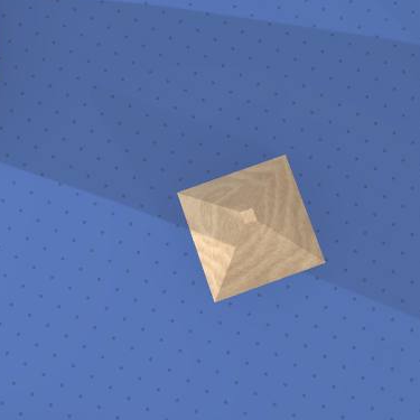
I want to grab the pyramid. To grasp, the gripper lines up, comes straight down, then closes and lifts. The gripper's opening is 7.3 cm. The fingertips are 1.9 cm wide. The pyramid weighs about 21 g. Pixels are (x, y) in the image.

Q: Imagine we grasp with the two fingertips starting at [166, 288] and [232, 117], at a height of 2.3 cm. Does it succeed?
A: No.
